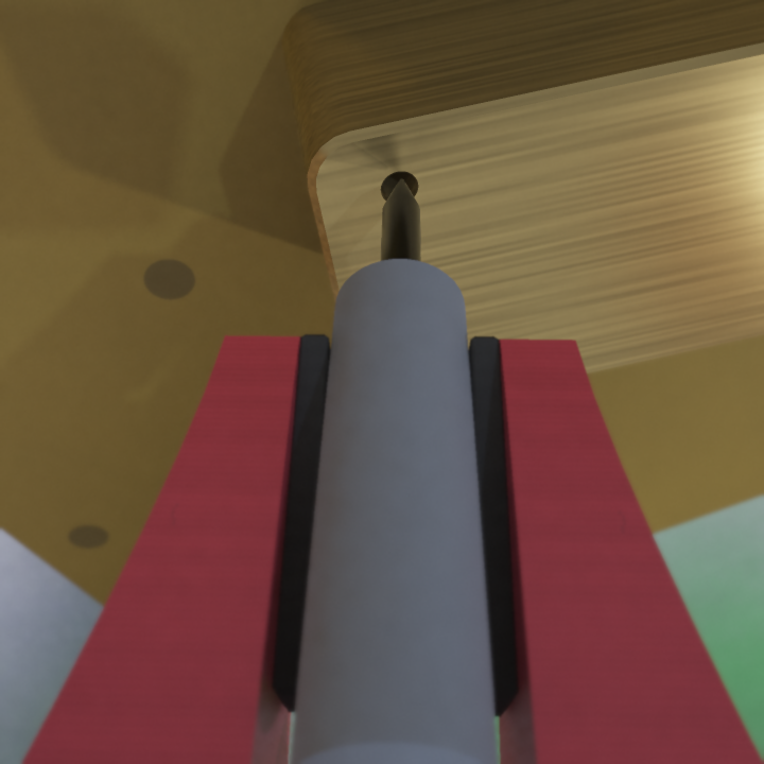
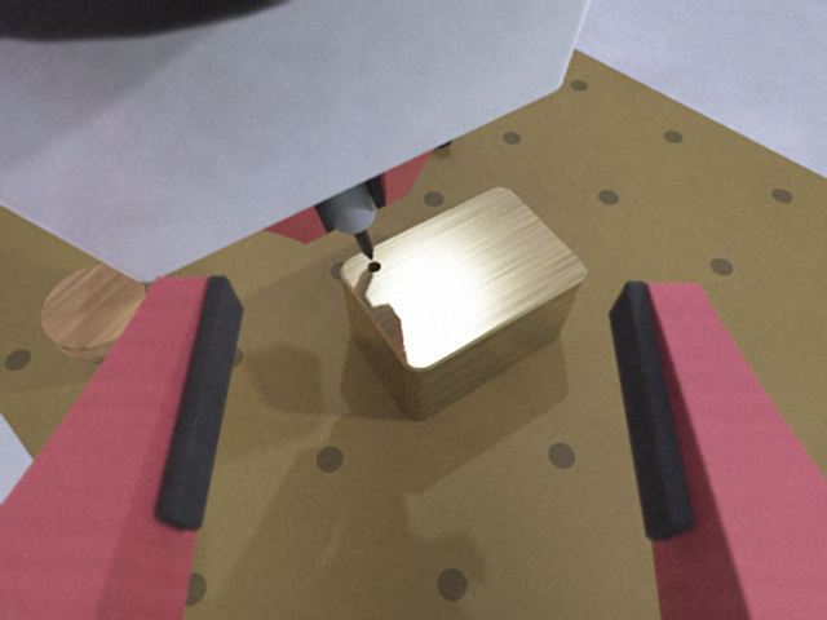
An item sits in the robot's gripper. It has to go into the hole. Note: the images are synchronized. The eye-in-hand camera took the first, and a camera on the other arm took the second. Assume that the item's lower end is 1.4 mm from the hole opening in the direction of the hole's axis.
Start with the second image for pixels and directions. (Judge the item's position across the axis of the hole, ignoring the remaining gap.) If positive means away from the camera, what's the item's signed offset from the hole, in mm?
+1.6 mm
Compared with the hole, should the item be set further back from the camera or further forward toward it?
Further forward
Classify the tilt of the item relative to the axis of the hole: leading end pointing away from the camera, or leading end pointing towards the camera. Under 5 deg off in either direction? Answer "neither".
neither
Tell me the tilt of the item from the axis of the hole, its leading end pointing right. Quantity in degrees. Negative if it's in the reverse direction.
10
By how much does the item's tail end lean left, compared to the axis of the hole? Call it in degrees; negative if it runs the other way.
10
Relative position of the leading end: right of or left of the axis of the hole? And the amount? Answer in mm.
0.6 mm left
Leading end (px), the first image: [401, 181]
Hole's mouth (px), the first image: [399, 188]
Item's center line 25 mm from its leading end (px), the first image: [399, 335]
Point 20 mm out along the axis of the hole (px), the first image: [436, 301]
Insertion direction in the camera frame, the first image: [-0.16, -0.69, 0.71]
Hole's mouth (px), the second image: [374, 266]
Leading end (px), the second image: [371, 259]
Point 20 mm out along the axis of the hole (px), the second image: [370, 222]
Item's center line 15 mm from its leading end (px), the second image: [359, 230]
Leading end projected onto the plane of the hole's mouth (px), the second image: [372, 262]
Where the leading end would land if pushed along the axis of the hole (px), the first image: [399, 174]
